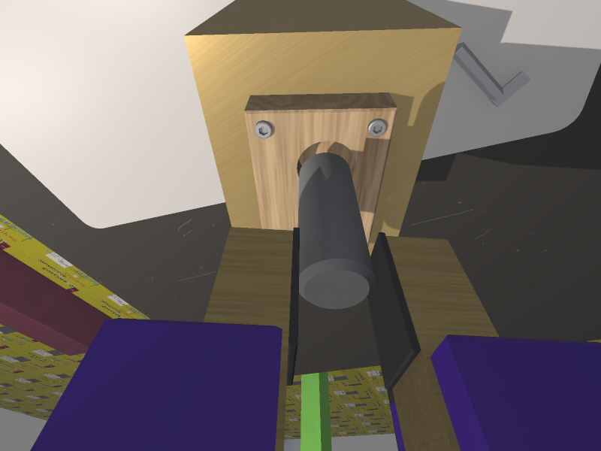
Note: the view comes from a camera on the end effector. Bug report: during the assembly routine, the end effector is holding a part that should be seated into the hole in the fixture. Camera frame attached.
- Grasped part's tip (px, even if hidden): x=324, y=173
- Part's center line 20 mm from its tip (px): x=328, y=209
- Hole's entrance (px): x=326, y=168
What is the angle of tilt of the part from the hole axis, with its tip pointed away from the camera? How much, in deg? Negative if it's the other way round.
2
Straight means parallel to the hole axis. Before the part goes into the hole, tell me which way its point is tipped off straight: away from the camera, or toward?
Away
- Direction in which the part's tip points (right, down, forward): [0.02, -0.66, 0.75]
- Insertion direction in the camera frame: [0.03, -0.69, 0.73]
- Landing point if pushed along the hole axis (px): x=324, y=169
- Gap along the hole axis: 2.7 mm
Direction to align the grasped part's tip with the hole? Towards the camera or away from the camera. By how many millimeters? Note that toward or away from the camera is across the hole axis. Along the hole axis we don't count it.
0.3 mm towards
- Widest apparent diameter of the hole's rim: 59 px
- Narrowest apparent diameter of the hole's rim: 50 px
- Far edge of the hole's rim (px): x=328, y=191
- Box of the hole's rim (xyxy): [297, 141, 356, 191]
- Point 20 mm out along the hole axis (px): x=329, y=204
